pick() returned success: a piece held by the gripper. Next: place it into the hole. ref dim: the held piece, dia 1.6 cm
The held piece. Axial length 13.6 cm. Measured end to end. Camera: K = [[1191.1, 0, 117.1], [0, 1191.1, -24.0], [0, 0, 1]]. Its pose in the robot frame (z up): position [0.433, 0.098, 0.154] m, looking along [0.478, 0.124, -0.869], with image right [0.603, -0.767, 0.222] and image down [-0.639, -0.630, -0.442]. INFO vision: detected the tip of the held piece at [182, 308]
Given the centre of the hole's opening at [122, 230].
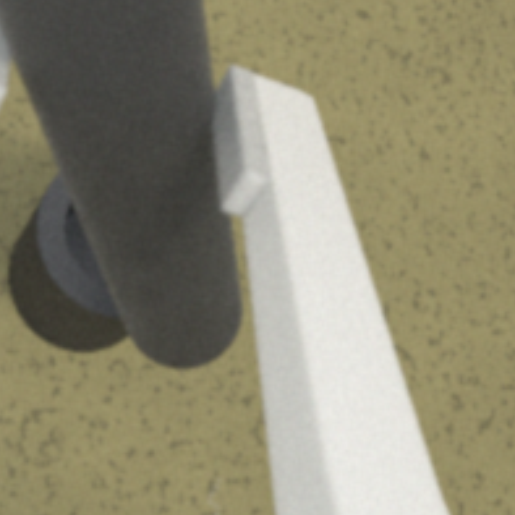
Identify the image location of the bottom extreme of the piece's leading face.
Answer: [183, 369]
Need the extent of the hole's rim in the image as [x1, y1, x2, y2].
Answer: [64, 173, 178, 289]
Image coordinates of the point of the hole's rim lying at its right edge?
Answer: [178, 233]
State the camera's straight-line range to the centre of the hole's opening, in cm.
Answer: 17.0 cm
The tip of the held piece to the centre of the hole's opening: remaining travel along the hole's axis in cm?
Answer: 0.39 cm
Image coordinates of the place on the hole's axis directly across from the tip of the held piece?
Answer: [128, 222]
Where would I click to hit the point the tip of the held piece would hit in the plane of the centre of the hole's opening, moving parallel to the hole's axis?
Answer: [175, 314]
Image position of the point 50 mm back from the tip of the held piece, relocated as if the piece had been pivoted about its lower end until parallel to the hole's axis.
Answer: [321, 206]
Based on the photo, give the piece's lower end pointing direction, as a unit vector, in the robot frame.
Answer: [0.13, -0.33, -0.93]
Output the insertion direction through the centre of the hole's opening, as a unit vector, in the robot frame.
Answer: [0.00, 0.00, -1.00]
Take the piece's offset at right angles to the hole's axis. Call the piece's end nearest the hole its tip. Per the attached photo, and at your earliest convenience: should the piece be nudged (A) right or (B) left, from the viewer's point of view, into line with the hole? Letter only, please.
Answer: B
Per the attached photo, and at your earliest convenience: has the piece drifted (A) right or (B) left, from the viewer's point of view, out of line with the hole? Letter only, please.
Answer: A
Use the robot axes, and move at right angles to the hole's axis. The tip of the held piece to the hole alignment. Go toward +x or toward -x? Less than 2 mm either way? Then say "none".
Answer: +x
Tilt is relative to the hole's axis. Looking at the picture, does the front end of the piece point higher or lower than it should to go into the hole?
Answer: lower
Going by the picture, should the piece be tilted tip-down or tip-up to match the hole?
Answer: tip-up
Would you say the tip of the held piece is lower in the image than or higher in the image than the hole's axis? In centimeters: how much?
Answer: Lower, 1.12 cm
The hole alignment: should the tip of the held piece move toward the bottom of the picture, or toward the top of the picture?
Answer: Up
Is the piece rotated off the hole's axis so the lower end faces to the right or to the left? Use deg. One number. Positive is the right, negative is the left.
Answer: +20
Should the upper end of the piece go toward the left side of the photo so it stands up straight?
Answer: No
